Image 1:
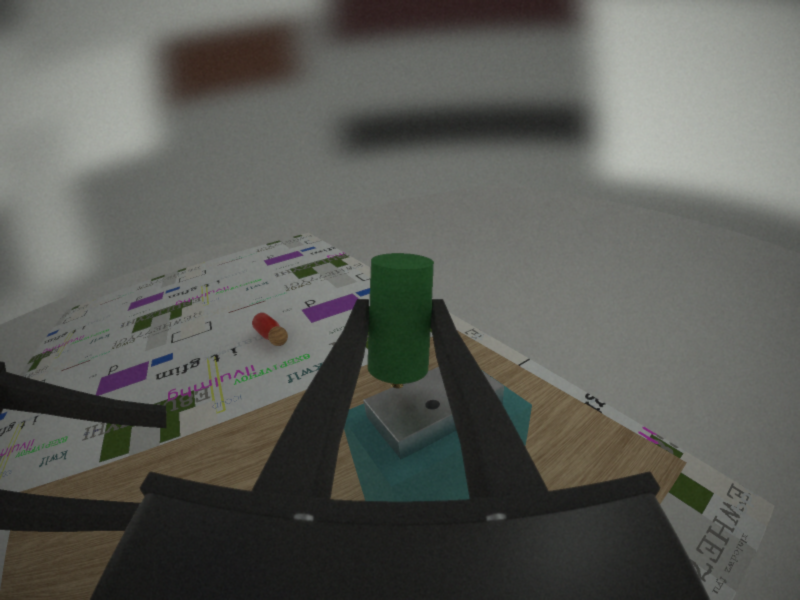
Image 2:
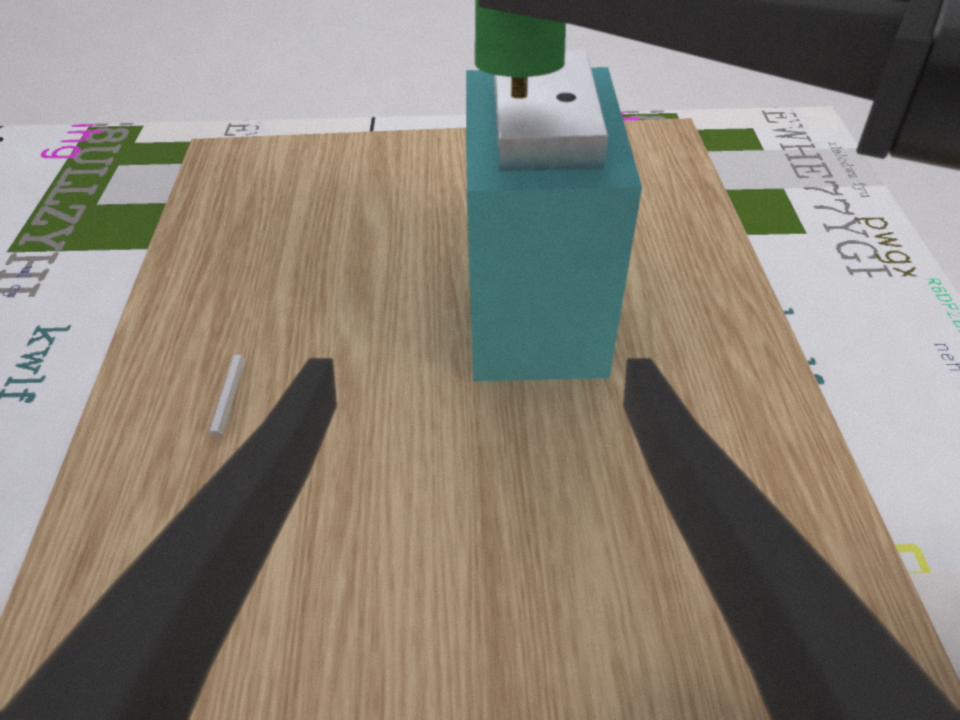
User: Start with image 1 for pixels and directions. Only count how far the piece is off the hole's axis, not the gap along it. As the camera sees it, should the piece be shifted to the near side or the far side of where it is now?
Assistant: the near side
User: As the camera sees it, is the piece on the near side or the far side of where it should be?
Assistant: the far side
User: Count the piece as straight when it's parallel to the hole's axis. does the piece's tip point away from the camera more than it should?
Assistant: no
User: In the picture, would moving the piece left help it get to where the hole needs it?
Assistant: No
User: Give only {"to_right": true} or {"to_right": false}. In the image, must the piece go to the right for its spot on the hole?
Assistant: {"to_right": true}
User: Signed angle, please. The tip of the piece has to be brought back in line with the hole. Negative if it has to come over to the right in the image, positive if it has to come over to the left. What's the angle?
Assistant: -8°
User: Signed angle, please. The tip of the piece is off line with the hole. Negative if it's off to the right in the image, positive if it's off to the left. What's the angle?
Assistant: 8°
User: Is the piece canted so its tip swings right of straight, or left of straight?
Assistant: Left
